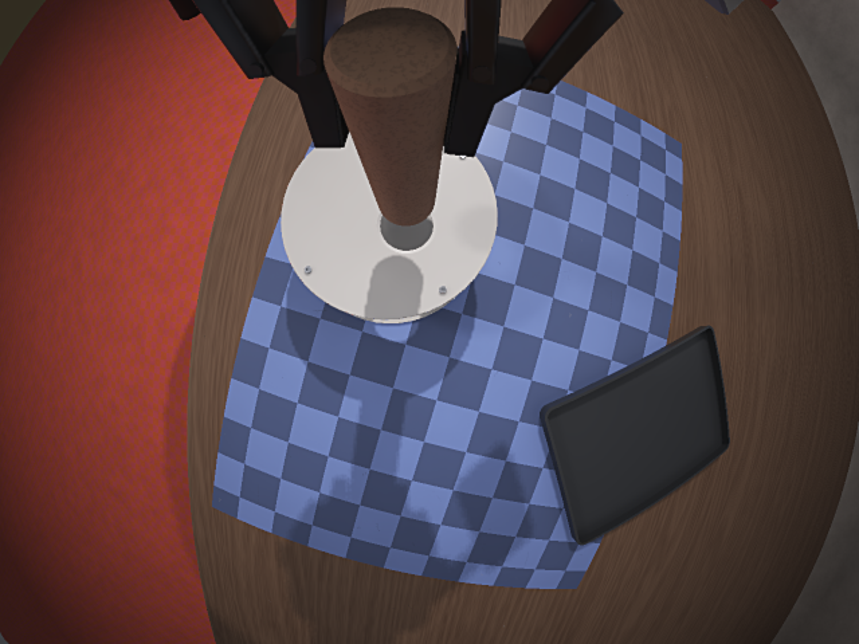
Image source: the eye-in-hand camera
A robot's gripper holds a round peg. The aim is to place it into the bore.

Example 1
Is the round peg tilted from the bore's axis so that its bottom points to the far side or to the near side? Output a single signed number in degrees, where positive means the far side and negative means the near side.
4
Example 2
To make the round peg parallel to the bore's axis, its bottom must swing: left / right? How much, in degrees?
left, 2 degrees
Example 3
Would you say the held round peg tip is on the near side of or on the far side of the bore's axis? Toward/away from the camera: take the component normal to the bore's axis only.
far side
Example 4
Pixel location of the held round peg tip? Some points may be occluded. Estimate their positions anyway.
[406, 199]
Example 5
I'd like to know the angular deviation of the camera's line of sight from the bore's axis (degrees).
19 degrees
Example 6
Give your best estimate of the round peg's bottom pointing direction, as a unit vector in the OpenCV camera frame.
[-0.03, -0.02, 1.00]
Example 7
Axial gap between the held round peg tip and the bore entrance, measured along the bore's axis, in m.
Unclear at this size: roughly 0.0300 to 0.0530 m. A closer look would settle it.
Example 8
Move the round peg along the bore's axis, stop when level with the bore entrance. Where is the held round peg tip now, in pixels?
[406, 219]
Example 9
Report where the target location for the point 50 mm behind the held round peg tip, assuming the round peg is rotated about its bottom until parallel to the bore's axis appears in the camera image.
[406, 153]
